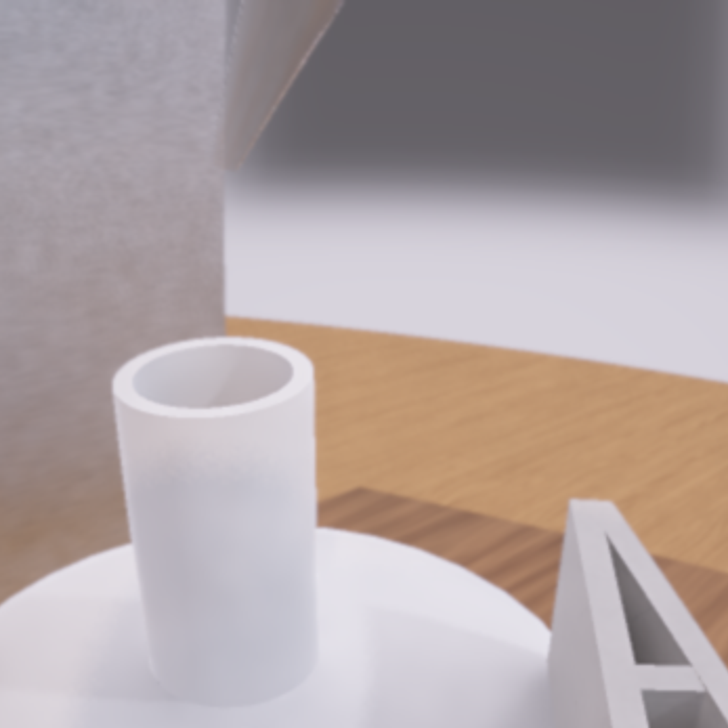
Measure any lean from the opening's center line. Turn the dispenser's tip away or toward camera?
toward
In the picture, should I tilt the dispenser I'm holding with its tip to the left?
No
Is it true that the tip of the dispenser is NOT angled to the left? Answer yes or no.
no
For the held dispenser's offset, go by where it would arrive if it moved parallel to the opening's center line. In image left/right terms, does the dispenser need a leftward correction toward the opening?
Yes
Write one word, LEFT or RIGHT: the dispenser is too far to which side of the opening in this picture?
RIGHT
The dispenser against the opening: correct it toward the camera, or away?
away
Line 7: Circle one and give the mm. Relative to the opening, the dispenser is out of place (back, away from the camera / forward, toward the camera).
Forward, toward the camera, 3.7 mm
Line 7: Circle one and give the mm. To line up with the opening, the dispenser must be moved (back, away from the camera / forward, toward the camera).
Back, away from the camera, 3.7 mm
